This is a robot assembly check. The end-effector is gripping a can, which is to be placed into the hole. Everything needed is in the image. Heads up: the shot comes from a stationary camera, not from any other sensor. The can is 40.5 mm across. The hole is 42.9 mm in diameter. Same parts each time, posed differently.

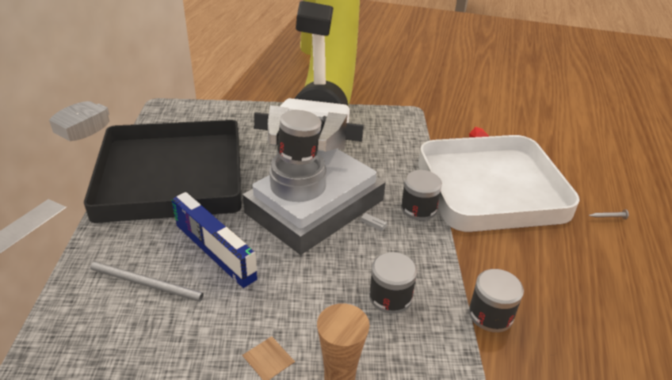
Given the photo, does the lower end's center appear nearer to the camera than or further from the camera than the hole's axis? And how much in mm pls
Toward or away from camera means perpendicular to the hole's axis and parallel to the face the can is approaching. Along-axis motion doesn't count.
nearer, 2.1 mm

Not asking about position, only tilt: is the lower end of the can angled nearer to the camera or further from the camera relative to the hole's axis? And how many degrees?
nearer, 3 degrees

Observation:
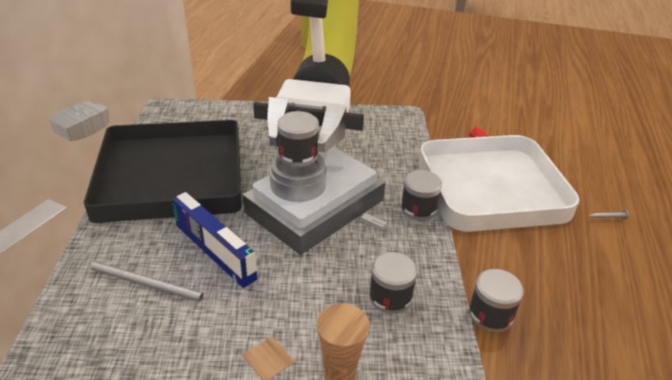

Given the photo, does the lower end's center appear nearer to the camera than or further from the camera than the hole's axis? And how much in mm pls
0.0 mm

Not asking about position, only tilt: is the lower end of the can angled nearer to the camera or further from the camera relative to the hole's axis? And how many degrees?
0 degrees

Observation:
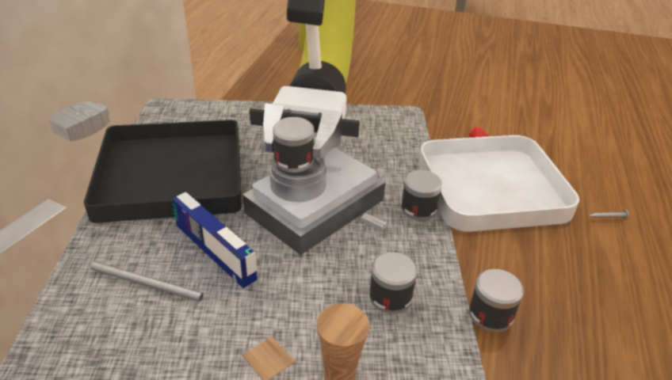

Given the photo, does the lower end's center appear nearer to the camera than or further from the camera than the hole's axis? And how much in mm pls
nearer, 1.3 mm

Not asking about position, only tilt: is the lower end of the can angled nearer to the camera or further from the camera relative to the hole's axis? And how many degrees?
further, 2 degrees

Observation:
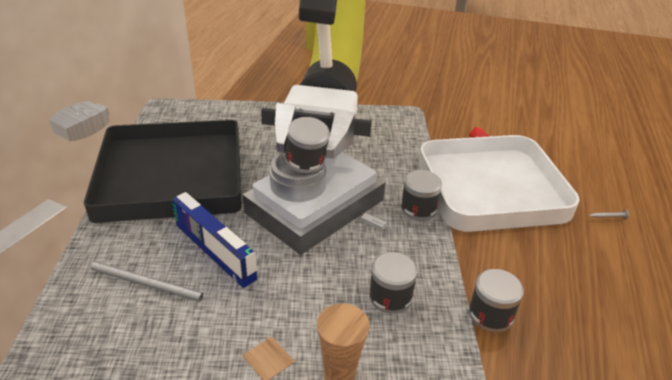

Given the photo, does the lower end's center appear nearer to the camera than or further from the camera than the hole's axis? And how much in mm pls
nearer, 0.5 mm

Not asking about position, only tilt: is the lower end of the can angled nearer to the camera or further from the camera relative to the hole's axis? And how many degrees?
further, 8 degrees
